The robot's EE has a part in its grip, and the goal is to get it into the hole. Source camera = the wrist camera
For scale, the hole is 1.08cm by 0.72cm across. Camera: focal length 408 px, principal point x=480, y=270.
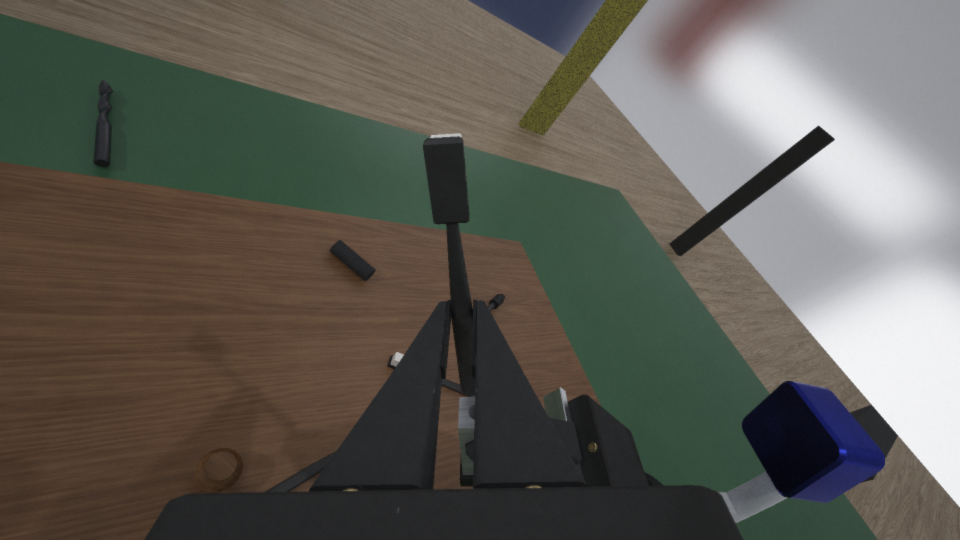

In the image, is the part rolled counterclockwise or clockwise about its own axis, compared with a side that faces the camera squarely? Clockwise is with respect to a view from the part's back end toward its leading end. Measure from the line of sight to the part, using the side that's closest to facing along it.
clockwise
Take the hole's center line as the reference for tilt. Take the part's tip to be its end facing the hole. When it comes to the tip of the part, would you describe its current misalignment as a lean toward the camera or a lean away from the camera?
Toward
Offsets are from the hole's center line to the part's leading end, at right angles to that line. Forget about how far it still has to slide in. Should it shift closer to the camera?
Yes
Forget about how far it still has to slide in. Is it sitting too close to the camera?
No
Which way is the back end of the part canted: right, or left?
It's canted left.
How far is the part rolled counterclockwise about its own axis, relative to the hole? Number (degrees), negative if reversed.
0.0
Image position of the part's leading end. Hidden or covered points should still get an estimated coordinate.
x=471, y=393
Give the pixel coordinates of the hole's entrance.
x=481, y=411
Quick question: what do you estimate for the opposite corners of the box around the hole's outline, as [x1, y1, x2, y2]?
[468, 404, 494, 419]
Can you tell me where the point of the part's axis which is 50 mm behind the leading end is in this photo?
x=460, y=300
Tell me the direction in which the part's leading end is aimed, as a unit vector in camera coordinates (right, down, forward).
[0.06, 0.83, 0.56]
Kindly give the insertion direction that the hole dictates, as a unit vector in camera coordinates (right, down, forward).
[0.03, 0.81, 0.59]
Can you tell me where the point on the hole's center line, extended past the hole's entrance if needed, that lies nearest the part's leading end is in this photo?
x=481, y=408
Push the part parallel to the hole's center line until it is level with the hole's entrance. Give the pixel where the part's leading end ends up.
x=471, y=396
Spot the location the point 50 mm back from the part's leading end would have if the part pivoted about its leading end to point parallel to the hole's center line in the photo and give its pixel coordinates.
x=465, y=303
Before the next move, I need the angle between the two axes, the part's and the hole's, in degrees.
2.6°
